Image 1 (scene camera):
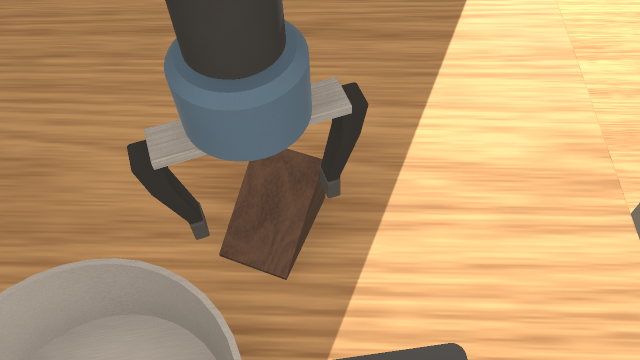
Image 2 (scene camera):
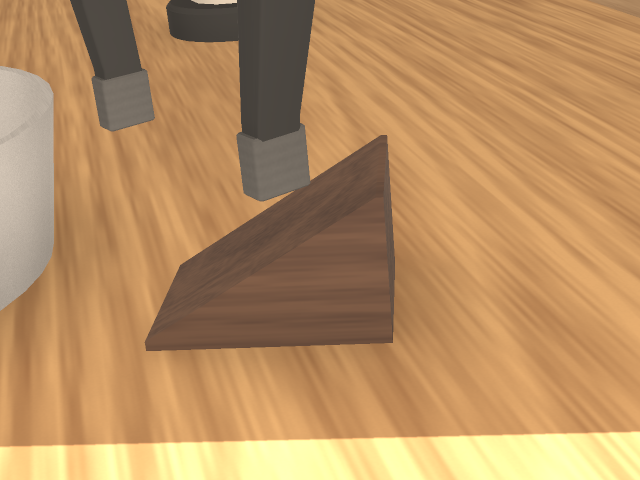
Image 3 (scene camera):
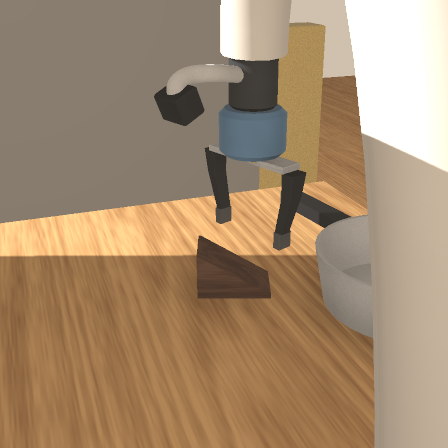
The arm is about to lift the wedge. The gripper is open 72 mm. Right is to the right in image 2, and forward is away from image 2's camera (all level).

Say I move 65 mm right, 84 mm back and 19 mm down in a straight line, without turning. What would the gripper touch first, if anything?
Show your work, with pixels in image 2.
Path of the gripper's tip: (194, 152) to (477, 353)
Height above the table: 53 mm to 34 mm
Nothing is in the way.
Answer: Nothing
